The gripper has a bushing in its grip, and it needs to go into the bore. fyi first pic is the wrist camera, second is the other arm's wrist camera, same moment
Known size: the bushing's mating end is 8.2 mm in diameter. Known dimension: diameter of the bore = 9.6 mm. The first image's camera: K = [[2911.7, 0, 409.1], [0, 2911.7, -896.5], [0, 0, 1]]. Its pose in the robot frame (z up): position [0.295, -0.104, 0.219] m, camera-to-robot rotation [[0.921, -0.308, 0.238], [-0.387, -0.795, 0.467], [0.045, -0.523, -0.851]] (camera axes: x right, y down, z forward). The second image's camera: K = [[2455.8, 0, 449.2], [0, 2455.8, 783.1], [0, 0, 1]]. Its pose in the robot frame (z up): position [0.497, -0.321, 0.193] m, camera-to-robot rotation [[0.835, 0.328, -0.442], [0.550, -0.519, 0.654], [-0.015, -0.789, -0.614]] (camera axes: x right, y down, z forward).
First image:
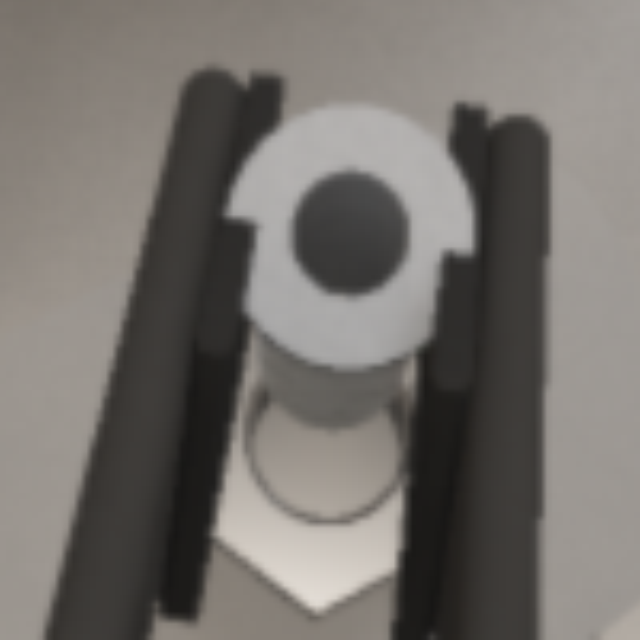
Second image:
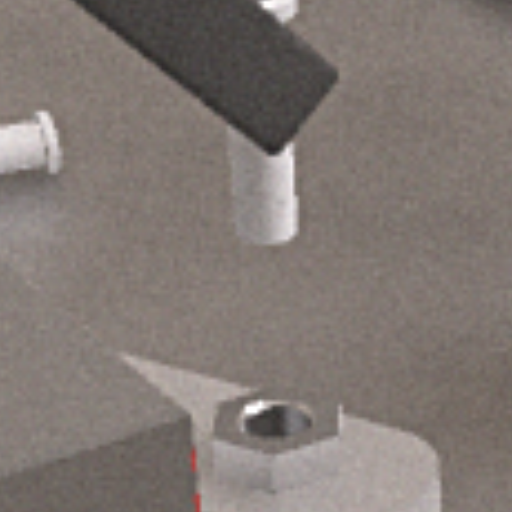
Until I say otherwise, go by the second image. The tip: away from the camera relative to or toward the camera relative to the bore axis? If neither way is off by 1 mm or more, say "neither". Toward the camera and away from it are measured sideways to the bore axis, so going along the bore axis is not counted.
neither
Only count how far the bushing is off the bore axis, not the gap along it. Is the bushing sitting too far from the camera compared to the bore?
Yes
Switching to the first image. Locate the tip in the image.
x=333, y=347
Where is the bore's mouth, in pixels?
x=329, y=430
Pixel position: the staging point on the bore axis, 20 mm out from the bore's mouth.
x=337, y=381
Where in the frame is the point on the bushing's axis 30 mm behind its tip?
x=349, y=240
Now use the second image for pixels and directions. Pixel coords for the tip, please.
x=266, y=230
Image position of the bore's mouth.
x=276, y=419
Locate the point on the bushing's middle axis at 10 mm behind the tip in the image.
x=261, y=159
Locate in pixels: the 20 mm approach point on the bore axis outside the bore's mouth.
x=267, y=288
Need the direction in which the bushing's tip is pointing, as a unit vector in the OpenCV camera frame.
[0.01, 0.79, 0.61]
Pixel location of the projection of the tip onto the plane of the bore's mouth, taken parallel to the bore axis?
x=278, y=416
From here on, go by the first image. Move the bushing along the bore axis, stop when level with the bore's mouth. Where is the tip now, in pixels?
x=322, y=419
